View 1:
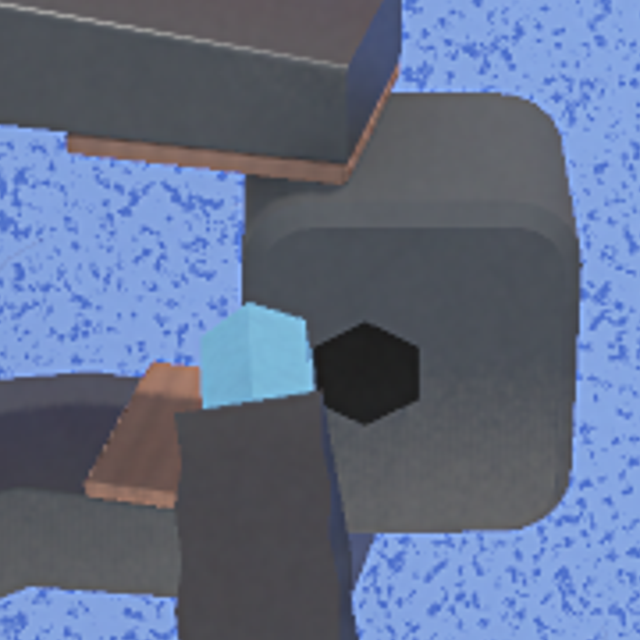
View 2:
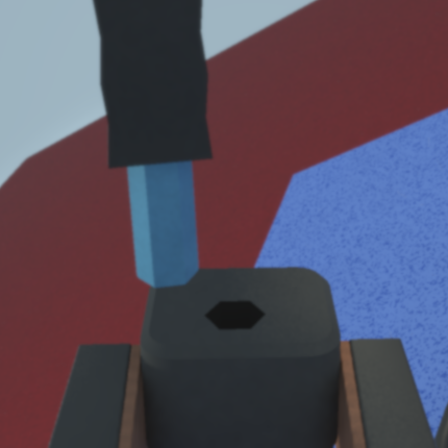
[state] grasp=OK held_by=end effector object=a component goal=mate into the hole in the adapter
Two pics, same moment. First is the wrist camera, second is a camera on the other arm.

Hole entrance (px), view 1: [365, 374]
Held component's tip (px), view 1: [257, 351]
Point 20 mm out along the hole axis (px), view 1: [372, 541]
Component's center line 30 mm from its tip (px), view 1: [272, 619]
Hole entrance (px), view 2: [235, 314]
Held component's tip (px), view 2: [168, 274]
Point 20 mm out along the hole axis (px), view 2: [232, 182]
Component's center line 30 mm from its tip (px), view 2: [150, 41]
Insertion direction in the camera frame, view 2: [0.01, 0.94, 0.33]
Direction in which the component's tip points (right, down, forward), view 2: [0.04, 0.95, 0.30]
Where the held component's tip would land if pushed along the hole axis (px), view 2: [171, 345]
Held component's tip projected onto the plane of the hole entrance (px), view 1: [259, 270]
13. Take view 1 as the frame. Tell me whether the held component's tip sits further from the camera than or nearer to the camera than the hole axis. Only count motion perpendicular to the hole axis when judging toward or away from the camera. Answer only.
Nearer
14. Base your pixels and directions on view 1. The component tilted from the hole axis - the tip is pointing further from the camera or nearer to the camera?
Further
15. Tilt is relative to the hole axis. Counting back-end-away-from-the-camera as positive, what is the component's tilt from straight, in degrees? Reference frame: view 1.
-2 degrees
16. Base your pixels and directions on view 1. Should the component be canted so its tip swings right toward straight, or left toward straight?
Right
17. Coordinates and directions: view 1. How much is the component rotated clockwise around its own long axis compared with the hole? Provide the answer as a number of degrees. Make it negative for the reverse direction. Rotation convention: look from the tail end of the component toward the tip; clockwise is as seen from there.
-9
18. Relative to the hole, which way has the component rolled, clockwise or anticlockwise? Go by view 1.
Anticlockwise
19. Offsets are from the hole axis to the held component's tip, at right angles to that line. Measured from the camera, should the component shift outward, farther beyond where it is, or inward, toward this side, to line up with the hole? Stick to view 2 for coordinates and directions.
Outward
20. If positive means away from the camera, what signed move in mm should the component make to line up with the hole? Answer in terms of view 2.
+6.8 mm
